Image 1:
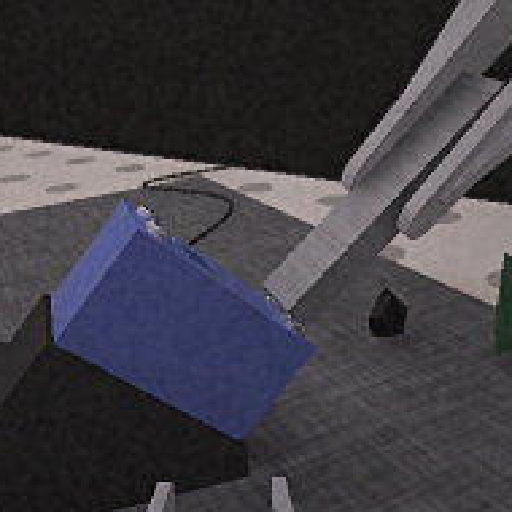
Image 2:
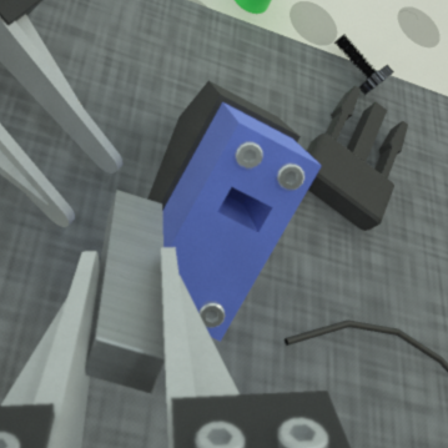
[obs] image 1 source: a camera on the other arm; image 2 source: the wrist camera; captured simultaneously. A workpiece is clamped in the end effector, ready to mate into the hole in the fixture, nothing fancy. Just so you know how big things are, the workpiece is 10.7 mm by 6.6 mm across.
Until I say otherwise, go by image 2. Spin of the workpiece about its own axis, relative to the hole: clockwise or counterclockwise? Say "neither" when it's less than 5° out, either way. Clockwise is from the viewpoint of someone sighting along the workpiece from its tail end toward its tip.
Counterclockwise
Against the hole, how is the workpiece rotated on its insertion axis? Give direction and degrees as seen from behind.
Anticlockwise 10°
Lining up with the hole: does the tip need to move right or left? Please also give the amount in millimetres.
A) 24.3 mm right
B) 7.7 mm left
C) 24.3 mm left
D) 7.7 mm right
A
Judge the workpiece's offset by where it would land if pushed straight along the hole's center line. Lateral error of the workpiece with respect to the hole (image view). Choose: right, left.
Left
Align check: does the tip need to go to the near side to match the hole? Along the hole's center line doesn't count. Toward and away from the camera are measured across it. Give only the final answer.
No
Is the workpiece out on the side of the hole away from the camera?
No
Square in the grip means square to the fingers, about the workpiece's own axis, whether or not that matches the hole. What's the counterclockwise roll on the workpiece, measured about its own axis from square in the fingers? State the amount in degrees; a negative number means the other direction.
-21
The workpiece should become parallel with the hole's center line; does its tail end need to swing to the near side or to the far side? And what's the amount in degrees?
Near side, 5°
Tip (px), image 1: x=283, y=306
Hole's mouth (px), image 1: x=196, y=258
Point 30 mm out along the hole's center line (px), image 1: x=284, y=143
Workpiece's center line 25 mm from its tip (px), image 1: x=376, y=208
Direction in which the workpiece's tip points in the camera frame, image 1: [-0.68, 0.72, 0.10]
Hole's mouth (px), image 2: x=245, y=209
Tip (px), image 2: x=135, y=209
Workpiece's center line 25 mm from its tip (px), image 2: x=131, y=265
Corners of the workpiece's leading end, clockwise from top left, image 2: x=116, y=189, x=162, y=203, x=153, y=229, x=107, y=215
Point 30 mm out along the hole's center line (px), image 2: x=272, y=262
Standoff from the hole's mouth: 5.1 mm
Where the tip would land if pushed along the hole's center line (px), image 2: x=135, y=202
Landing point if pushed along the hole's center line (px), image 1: x=266, y=327
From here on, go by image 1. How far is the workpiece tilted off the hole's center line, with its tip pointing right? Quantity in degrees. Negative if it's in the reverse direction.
-5
